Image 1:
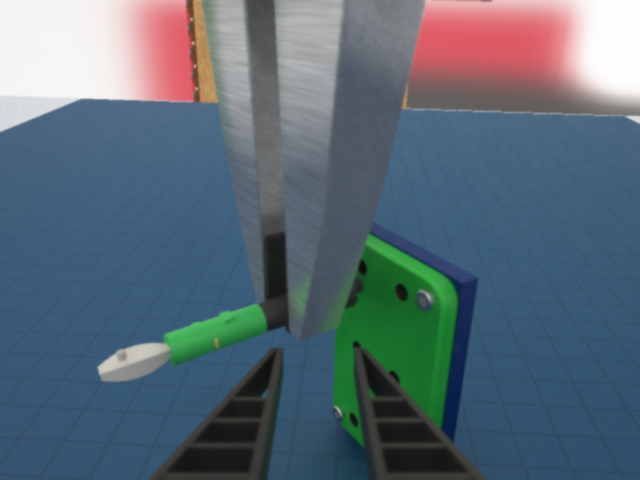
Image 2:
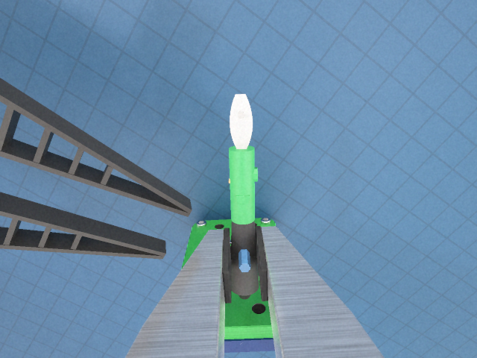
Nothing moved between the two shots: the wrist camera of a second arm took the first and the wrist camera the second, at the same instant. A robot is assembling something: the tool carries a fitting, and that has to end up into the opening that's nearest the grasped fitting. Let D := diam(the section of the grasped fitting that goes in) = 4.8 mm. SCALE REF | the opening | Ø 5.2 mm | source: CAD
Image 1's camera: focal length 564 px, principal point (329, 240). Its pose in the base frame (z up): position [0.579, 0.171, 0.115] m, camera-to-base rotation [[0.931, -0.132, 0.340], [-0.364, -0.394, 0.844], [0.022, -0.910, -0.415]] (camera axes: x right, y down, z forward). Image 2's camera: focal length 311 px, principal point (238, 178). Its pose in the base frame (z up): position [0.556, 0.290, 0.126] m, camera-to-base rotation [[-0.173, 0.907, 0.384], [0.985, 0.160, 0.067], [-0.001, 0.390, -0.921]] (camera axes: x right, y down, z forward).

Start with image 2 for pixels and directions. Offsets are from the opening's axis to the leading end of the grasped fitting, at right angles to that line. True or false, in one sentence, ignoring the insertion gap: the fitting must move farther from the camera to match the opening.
False, it must not move farther from the camera.
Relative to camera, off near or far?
Far
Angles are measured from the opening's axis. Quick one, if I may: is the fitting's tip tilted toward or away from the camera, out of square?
Toward
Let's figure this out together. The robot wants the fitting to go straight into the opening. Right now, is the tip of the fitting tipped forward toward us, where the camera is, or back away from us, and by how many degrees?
Forward toward us, 2 degrees.
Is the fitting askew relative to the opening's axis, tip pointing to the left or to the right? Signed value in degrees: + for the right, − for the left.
-2
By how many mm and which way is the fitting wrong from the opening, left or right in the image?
5.3 mm left
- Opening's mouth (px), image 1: (361, 267)
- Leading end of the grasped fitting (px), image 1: (359, 284)
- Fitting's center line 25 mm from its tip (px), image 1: (288, 308)
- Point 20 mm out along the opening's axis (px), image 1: (308, 283)
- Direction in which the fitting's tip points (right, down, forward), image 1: [0.84, -0.25, 0.48]
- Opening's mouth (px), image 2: (258, 308)
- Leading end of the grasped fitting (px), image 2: (244, 295)
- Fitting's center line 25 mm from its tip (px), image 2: (243, 240)
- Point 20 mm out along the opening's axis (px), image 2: (257, 267)
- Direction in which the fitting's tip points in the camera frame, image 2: [0.02, 0.94, 0.35]
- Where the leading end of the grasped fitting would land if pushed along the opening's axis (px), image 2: (245, 304)
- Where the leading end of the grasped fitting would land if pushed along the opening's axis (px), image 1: (371, 280)
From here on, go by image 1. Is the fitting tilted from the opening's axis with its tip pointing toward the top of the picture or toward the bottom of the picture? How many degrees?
1° up
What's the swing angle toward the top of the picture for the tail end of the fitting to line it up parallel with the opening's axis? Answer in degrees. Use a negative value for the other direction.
1
